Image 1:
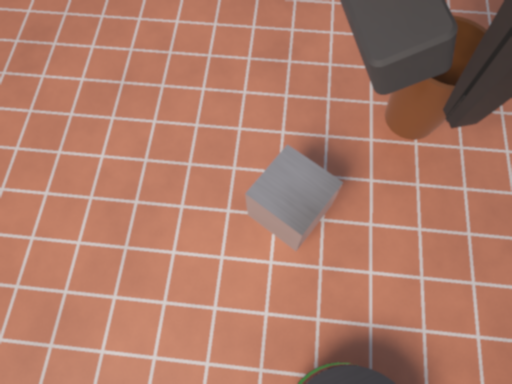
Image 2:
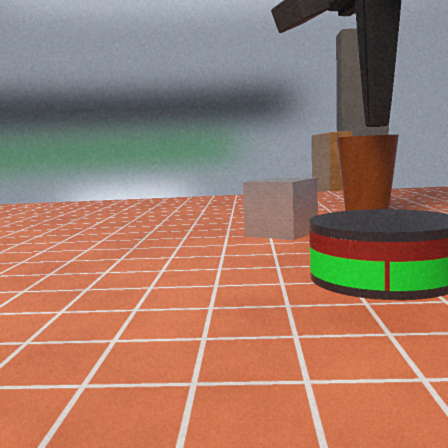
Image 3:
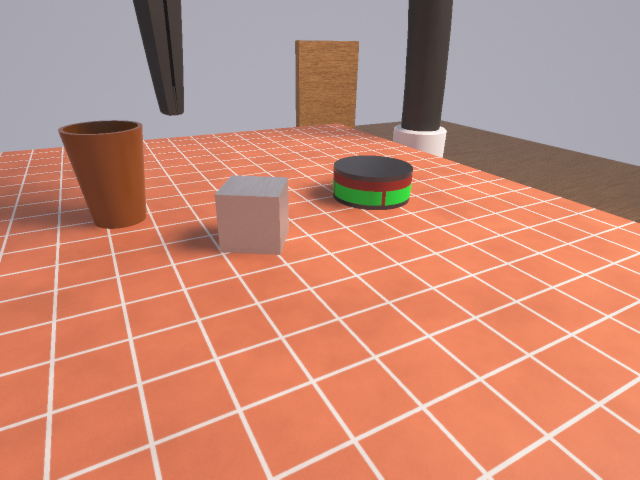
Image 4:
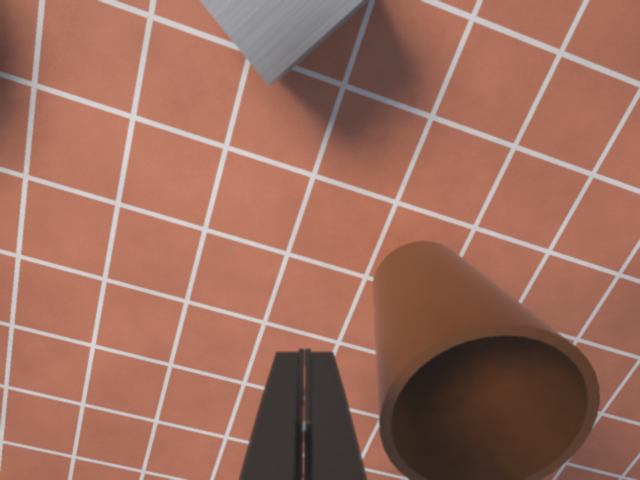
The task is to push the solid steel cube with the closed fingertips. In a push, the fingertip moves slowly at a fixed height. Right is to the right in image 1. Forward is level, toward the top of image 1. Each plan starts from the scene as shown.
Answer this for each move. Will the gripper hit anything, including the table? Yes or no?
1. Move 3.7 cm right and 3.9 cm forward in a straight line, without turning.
No
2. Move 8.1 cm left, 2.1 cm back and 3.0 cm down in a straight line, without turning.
No
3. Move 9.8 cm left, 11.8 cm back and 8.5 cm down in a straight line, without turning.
No
